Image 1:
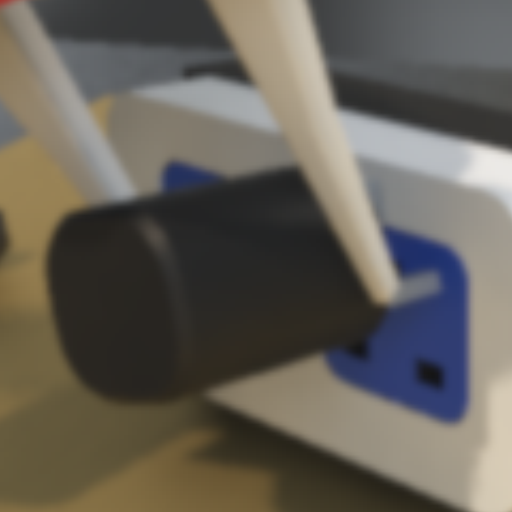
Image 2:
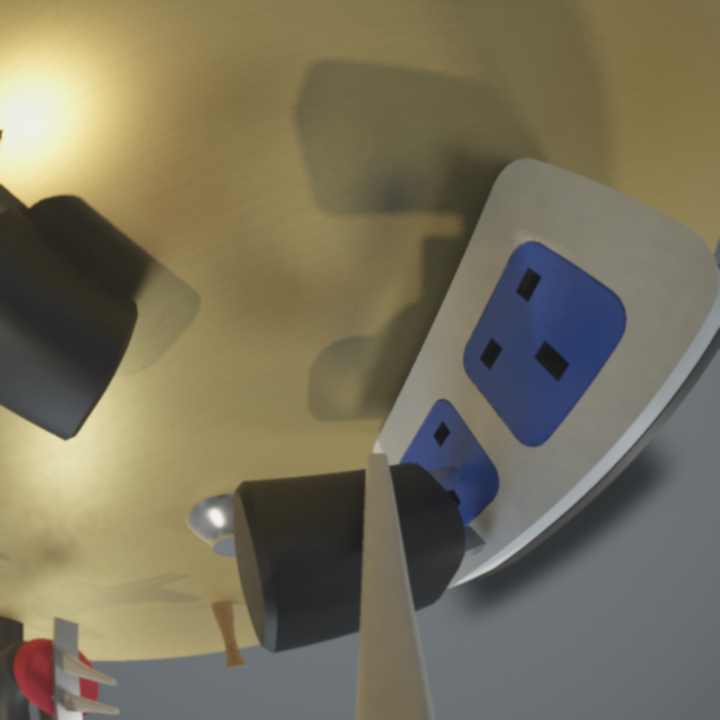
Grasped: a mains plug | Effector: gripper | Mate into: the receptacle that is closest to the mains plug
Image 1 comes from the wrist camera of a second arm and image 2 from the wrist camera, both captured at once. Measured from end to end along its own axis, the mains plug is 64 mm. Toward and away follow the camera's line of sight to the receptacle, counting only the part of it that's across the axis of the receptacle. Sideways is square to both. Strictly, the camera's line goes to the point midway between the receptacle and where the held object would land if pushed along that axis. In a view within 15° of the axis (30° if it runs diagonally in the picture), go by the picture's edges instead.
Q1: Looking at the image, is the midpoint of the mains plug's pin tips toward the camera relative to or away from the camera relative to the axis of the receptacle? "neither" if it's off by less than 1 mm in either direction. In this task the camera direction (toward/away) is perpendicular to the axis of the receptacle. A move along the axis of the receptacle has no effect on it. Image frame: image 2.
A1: Toward
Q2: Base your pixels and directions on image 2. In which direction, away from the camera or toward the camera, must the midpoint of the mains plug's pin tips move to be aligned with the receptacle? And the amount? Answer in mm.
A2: 7.2 mm away
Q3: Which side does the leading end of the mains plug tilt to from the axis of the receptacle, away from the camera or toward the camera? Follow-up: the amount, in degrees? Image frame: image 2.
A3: 1° away
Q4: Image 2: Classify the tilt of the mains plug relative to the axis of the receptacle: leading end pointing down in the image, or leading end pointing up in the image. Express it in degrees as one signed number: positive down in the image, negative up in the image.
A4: -1
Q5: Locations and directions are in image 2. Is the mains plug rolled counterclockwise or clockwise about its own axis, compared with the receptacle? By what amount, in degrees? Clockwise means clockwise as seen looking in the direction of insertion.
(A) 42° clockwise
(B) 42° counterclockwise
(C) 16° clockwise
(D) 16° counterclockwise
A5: D
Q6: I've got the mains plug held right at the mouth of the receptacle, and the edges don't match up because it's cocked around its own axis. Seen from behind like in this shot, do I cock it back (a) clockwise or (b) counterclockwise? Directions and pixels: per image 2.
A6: a
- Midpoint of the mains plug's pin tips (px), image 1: [384, 236]
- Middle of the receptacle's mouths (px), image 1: [391, 316]
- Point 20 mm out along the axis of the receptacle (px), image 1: [317, 342]
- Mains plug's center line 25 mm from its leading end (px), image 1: [286, 262]
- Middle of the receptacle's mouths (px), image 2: [440, 476]
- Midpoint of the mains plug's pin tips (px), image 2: [461, 522]
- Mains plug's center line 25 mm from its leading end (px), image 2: [393, 543]
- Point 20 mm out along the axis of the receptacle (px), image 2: [388, 486]
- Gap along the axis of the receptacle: 1.6 mm
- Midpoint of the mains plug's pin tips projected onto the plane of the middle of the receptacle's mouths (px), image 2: [465, 520]
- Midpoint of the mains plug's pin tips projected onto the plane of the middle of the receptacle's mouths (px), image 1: [390, 234]
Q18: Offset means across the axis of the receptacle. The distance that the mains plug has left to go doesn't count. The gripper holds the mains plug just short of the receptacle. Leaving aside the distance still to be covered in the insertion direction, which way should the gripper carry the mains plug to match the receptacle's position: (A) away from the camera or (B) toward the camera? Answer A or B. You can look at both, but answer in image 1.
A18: A
